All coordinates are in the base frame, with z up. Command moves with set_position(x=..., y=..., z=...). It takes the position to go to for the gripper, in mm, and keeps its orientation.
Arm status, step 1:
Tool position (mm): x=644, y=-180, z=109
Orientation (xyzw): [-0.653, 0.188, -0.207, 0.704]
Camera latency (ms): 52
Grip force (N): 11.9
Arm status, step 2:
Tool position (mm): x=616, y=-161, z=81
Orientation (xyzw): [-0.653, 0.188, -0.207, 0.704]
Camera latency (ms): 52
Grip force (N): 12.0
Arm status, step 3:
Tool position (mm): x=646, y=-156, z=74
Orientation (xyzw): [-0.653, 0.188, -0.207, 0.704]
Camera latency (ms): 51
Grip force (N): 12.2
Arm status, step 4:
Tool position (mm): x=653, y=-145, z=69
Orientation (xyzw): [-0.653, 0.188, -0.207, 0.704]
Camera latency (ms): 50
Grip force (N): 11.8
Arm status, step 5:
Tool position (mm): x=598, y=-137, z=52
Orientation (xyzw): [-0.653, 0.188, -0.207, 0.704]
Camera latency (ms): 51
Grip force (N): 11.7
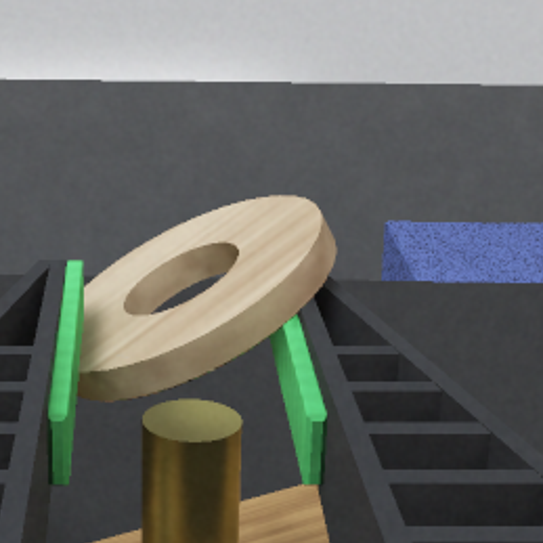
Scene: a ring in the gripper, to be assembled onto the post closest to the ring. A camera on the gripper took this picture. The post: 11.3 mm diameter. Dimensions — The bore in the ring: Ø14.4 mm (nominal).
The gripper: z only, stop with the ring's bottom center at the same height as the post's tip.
set_position(x=598, y=-137, z=39)

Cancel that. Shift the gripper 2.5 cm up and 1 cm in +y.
set_position(x=598, y=-127, z=77)
